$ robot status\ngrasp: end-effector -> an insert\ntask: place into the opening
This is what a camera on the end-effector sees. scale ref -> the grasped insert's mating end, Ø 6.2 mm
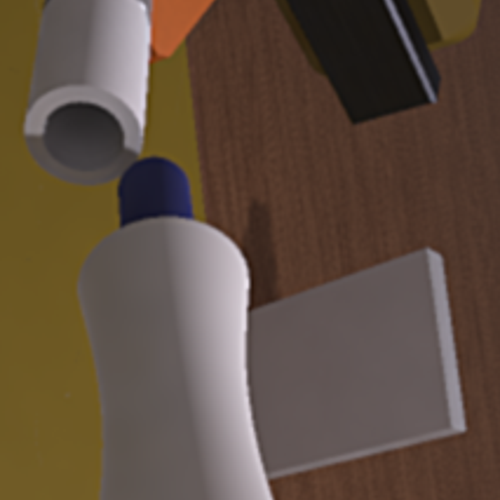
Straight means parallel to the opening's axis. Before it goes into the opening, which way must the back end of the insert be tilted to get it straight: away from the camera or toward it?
The back end must be tilted 5° away from the camera.
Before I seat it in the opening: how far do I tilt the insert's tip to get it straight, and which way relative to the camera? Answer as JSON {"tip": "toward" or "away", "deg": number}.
{"tip": "toward", "deg": 5}
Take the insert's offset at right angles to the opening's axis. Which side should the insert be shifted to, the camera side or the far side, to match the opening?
The camera side, 2.7 mm.
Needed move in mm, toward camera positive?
2.7 mm
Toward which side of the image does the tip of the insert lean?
Left
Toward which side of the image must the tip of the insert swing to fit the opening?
Right
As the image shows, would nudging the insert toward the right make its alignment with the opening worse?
Yes
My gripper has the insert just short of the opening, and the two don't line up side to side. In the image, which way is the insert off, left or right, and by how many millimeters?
Right, 6.2 mm
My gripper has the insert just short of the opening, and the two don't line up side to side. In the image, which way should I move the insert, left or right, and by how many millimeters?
Left, 6.2 mm
